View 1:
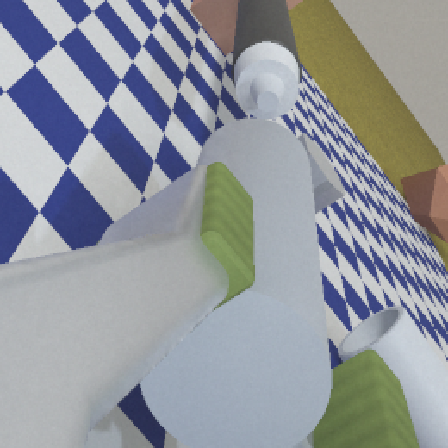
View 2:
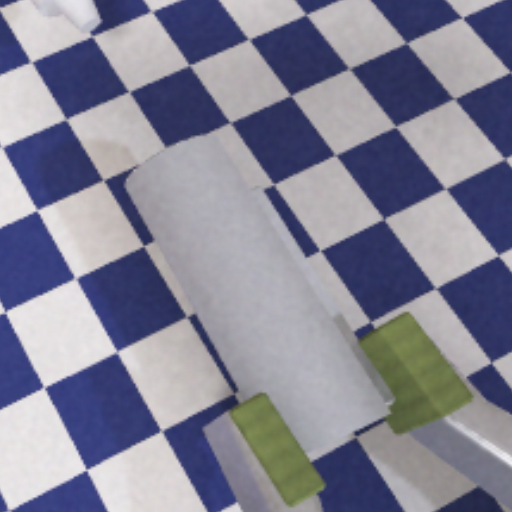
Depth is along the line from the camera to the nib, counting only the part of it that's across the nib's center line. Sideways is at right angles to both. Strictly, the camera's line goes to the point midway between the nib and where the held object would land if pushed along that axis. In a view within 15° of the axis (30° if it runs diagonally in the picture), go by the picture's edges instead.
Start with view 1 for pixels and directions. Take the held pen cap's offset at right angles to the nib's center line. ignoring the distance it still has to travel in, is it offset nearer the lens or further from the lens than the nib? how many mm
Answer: further from the lens, 1.7 mm

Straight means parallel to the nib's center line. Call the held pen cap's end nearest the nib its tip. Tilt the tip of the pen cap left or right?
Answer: Left

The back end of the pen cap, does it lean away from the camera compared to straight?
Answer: No

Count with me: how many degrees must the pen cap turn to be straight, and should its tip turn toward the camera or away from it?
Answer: 2 degrees, toward the camera.

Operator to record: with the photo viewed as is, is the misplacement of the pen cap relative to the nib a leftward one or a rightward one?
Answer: Leftward

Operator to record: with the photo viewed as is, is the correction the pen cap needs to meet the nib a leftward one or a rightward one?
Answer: Rightward

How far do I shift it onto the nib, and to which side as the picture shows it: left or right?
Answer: 3.0 mm to the right
